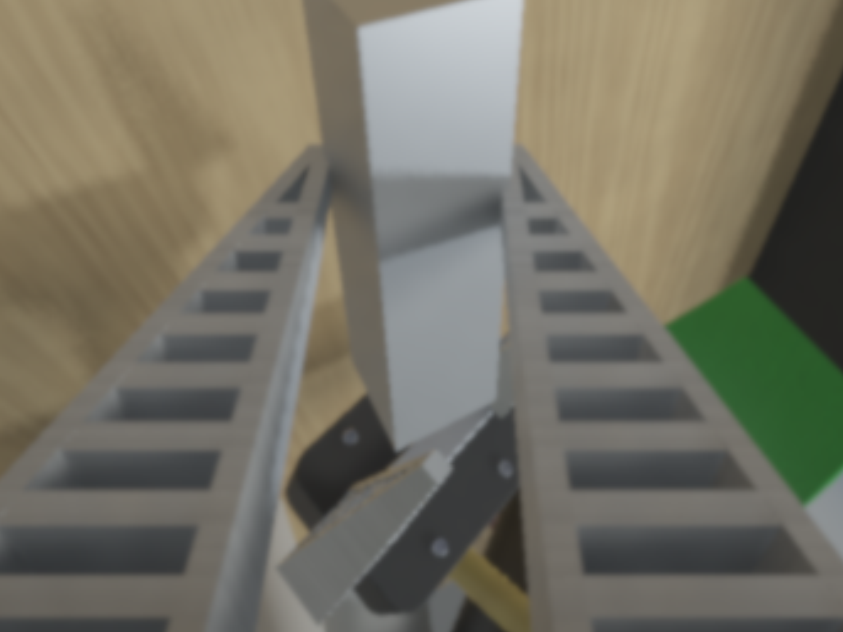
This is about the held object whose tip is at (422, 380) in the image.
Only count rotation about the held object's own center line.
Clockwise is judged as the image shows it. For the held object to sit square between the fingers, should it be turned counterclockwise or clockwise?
clockwise
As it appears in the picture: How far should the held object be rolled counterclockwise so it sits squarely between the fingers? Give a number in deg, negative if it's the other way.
-28
